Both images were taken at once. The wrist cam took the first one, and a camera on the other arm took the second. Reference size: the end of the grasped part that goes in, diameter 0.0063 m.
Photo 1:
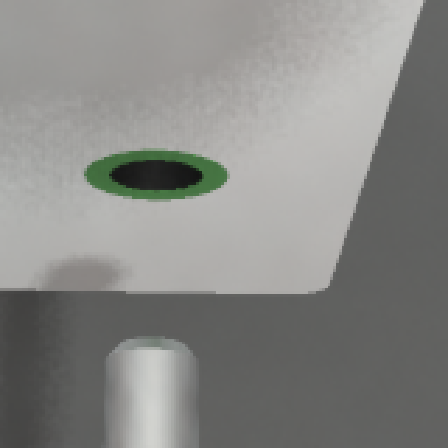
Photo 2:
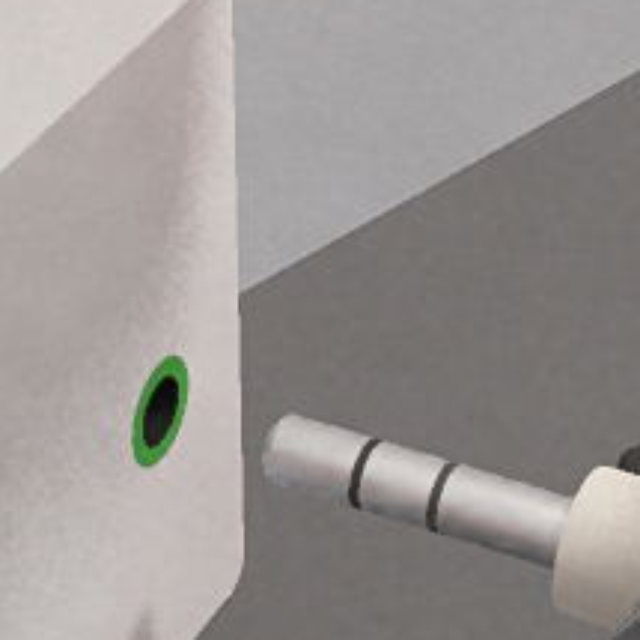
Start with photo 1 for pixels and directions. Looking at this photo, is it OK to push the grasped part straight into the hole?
Yes. It's lined up and straight, so slide it straight in.

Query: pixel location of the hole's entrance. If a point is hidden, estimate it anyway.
[156, 175]

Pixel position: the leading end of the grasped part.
[152, 345]

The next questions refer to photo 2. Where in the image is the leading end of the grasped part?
[274, 445]

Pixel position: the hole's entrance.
[160, 411]

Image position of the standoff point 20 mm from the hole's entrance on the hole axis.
[360, 471]

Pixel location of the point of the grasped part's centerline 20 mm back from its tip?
[477, 507]

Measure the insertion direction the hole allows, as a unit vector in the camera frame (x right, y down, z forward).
[-0.92, -0.26, 0.29]

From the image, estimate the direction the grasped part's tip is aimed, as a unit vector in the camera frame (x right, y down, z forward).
[-0.92, -0.27, 0.29]

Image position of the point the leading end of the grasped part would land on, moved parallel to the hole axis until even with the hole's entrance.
[159, 411]

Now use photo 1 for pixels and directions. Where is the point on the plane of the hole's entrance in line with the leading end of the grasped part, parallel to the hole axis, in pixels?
[154, 174]

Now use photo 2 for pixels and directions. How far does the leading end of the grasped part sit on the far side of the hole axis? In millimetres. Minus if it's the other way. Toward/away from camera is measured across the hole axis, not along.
-0.2
